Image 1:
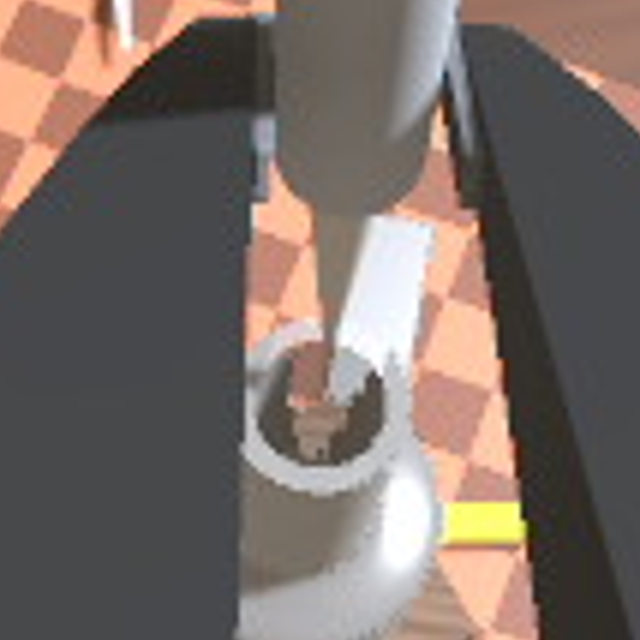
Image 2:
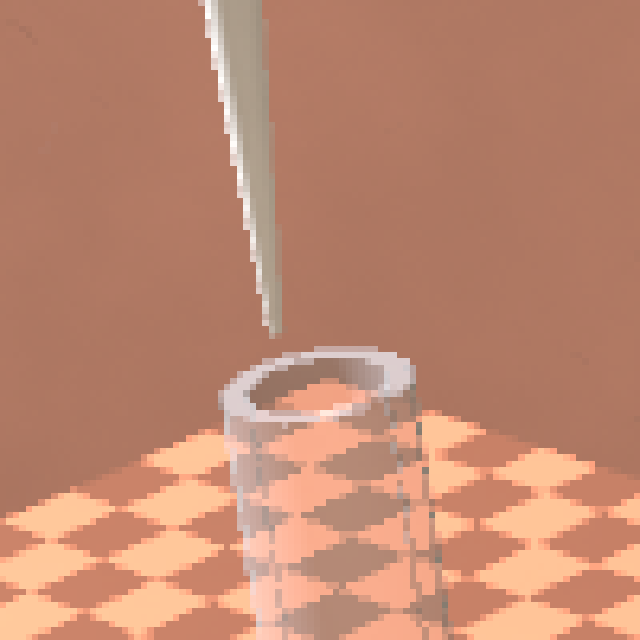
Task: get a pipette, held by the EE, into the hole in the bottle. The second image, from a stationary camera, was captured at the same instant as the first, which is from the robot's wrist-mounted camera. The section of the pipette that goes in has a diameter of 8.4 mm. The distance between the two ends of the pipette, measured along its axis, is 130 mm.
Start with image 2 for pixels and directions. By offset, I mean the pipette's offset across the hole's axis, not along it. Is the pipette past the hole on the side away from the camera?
No
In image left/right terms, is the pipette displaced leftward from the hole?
Yes
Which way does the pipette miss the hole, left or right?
left
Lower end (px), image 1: [329, 336]
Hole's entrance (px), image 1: [319, 403]
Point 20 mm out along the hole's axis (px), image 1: [330, 355]
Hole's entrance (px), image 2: [316, 385]
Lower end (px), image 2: [275, 331]
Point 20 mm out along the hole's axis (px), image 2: [292, 222]
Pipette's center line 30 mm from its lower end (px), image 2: [243, 83]
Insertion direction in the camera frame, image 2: [0.11, 0.94, 0.32]
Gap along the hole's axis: 8.9 mm
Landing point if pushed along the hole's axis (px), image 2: [287, 404]
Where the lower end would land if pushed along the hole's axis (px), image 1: [324, 359]
